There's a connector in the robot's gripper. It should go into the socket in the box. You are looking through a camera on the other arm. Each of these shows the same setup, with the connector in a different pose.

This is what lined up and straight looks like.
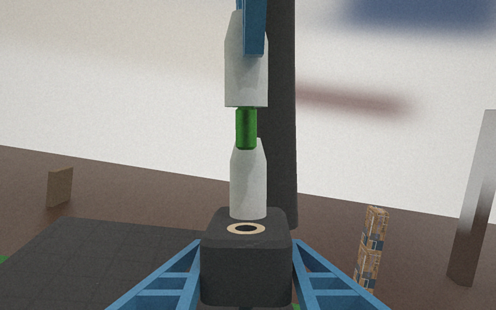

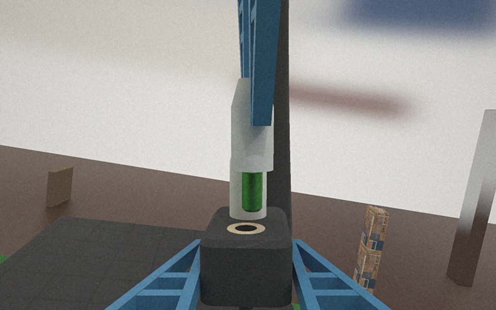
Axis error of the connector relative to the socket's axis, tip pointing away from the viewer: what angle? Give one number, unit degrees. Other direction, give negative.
0

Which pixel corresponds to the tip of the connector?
(252, 210)

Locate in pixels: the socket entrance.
(246, 228)

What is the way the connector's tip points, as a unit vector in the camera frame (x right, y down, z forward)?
[0.00, 1.00, 0.10]

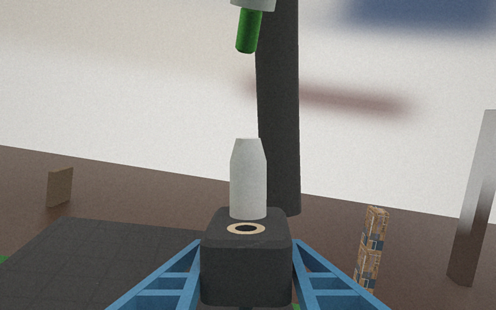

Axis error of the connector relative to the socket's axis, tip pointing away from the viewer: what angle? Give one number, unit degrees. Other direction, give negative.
+22

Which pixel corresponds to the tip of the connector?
(245, 51)

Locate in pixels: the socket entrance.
(246, 228)

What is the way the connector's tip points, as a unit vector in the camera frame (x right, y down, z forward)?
[-0.16, 0.87, 0.46]

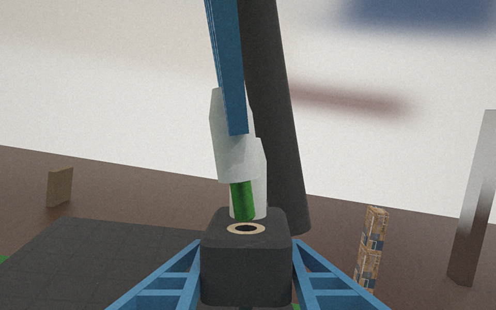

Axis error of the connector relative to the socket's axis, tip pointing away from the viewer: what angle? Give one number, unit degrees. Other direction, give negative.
0

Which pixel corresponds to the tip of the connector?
(245, 219)

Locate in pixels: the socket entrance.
(246, 228)

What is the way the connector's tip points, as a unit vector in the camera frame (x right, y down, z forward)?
[0.14, 0.98, 0.11]
